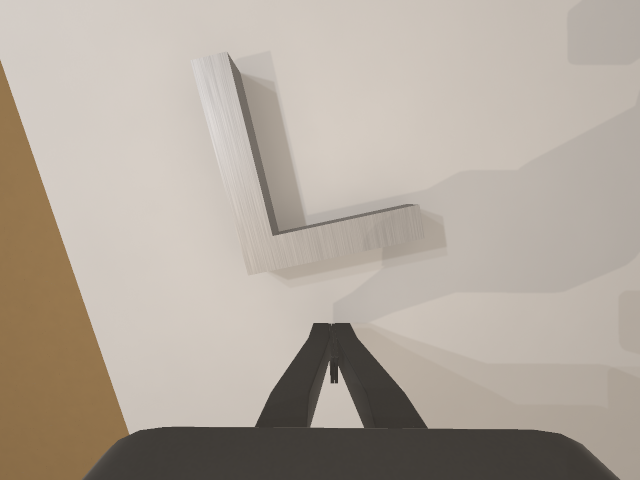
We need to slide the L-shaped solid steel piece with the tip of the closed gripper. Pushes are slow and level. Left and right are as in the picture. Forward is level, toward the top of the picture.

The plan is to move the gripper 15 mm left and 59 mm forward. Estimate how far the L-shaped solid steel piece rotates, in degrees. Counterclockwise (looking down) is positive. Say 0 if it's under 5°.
0
